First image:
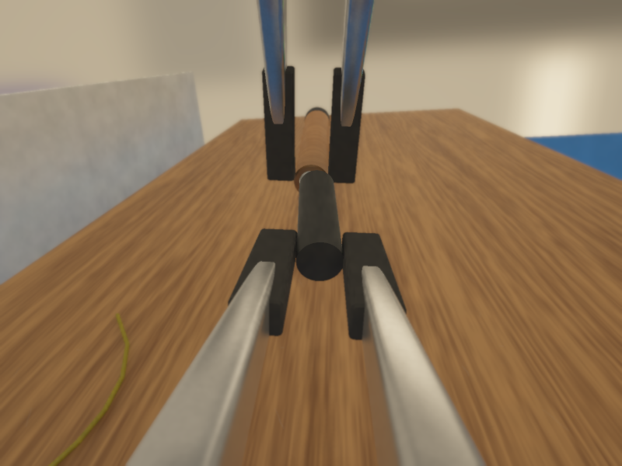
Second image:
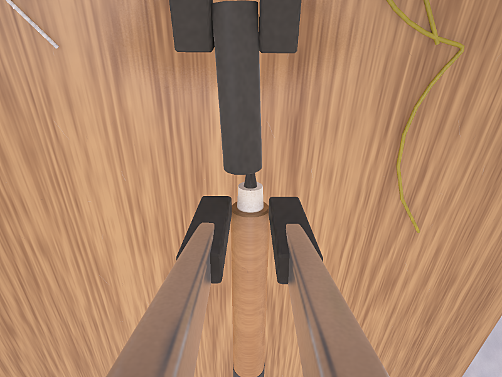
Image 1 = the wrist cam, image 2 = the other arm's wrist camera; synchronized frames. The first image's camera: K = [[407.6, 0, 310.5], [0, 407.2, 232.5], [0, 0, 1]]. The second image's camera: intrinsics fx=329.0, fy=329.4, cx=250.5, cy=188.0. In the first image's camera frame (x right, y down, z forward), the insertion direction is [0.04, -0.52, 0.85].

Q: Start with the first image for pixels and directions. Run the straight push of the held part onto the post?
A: No. Tilt the held part's tail end 3 degrees left, pivoting on its leading end. Shift the held part 2 mm left and 6 mm to the far side. Then push it straight on.
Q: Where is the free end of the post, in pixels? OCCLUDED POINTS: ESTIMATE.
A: [309, 197]
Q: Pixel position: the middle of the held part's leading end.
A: [316, 186]
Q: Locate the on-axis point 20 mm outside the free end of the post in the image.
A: [306, 226]
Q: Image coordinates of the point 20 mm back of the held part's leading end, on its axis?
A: [317, 215]
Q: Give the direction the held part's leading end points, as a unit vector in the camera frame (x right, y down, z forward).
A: [-0.01, -0.52, 0.85]
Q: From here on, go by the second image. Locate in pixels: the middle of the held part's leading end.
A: [243, 168]
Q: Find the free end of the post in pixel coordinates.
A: [250, 171]
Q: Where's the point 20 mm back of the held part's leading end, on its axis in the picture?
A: [239, 100]
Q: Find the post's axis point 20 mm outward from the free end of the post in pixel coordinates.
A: [251, 108]
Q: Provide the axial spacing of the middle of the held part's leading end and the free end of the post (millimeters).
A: 3
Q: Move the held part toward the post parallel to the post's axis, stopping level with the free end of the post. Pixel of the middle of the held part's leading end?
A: [243, 178]
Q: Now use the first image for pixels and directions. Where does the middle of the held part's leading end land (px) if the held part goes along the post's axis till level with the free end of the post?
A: [316, 182]
